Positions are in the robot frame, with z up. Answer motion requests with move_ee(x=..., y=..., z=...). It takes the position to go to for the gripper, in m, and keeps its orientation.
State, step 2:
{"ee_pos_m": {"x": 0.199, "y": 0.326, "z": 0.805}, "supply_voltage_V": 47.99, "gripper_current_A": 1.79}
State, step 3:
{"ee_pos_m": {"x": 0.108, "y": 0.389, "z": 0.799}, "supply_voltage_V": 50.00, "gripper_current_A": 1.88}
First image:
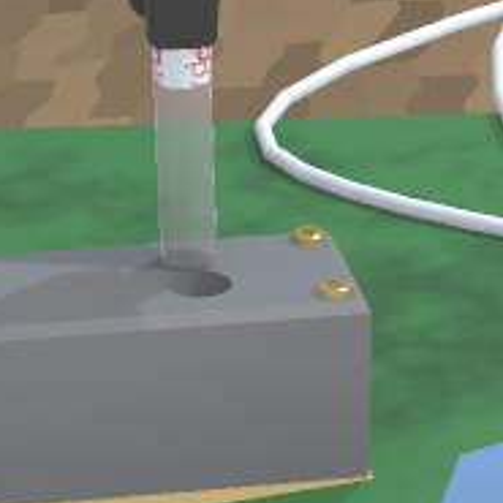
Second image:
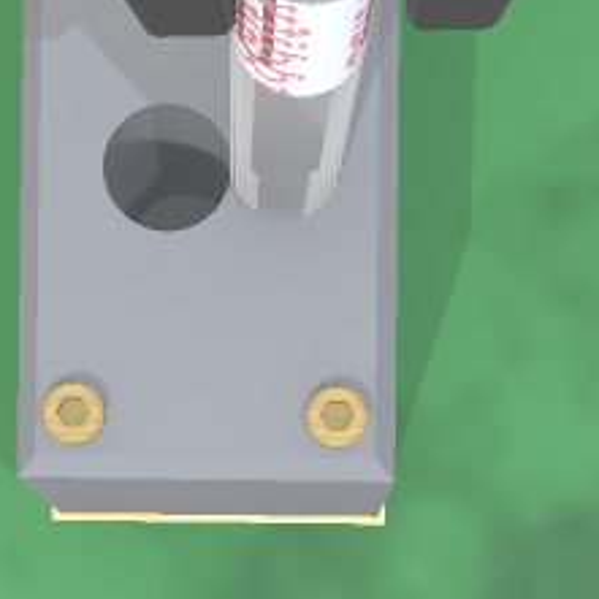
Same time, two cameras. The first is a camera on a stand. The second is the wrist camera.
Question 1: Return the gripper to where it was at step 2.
move_ee(x=0.199, y=0.326, z=0.805)
